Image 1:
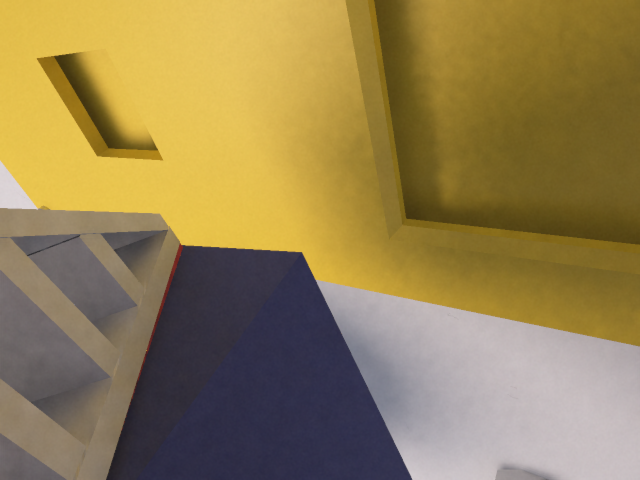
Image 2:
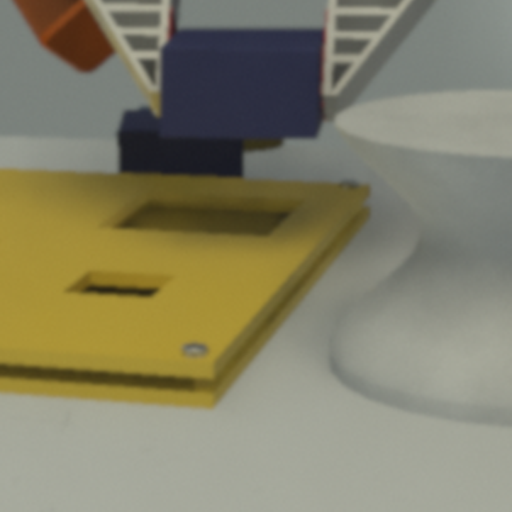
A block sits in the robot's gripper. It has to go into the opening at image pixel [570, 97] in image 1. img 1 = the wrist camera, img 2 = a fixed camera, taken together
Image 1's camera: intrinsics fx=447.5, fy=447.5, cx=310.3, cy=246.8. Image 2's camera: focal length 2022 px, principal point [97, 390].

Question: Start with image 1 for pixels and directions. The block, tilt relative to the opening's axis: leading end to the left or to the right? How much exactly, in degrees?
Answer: 0.0°
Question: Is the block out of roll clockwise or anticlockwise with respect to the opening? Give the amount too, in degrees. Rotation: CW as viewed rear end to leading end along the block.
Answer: Anticlockwise, 7.5°
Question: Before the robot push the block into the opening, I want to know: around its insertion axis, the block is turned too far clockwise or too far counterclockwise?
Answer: Too far counterclockwise
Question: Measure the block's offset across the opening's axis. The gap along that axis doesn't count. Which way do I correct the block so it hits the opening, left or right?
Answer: right
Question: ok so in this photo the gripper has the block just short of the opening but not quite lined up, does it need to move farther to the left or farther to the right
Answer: farther to the right
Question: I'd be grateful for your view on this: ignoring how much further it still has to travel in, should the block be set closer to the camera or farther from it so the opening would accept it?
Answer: closer
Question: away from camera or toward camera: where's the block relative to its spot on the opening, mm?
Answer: away from camera, 34 mm
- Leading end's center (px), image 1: [237, 358]
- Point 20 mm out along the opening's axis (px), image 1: [541, 206]
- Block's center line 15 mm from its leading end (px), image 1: [160, 466]
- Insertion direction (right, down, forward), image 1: [0.47, -0.65, 0.60]
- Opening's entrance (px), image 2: [203, 213]
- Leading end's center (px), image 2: [245, 125]
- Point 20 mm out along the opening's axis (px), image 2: [203, 144]
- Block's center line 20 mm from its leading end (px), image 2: [246, 48]
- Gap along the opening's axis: 32 mm
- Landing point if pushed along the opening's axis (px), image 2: [245, 242]
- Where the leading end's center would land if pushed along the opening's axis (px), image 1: [340, 212]
